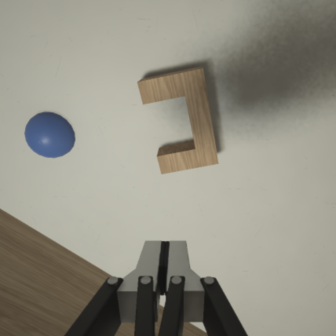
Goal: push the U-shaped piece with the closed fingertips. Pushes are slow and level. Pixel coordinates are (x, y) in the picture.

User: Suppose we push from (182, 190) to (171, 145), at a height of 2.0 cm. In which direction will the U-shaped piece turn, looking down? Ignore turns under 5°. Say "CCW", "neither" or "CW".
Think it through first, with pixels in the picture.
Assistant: In the picture, it goes mostly up.
The center of mass is at (186, 121).
The push's line passes left of the center of mass.
Pushing up, left of the center of mass, turns it clockwise.
Answer: CW
